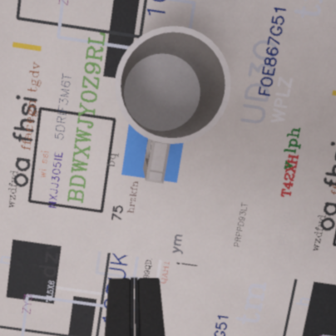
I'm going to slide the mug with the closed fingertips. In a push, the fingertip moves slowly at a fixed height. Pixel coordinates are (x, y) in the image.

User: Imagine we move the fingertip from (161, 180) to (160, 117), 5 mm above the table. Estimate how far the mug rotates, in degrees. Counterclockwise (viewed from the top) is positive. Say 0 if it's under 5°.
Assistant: 0
